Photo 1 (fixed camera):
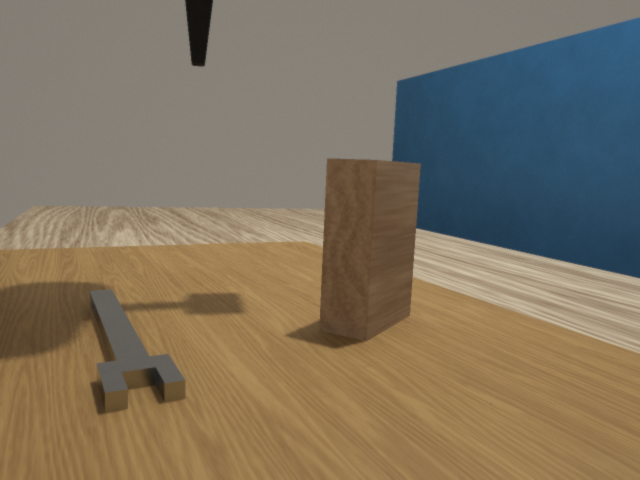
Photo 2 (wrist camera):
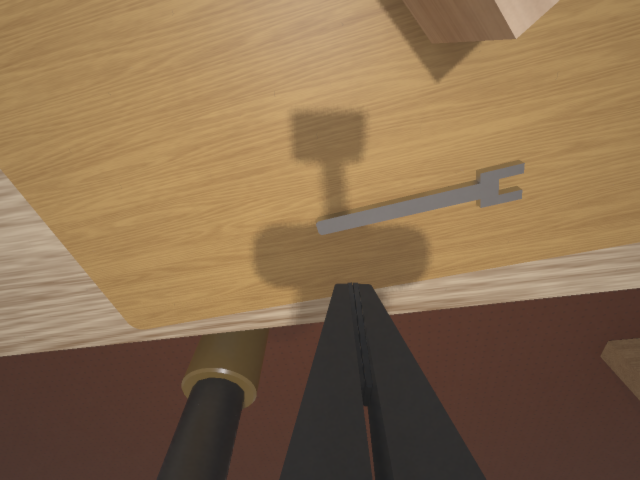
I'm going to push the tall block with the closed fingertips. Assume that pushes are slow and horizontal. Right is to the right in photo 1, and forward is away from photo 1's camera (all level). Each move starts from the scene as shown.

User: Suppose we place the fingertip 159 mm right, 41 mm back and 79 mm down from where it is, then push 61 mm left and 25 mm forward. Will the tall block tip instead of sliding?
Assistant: Yes.

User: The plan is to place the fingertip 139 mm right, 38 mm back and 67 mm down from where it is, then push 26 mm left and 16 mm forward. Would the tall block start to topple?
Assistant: Yes
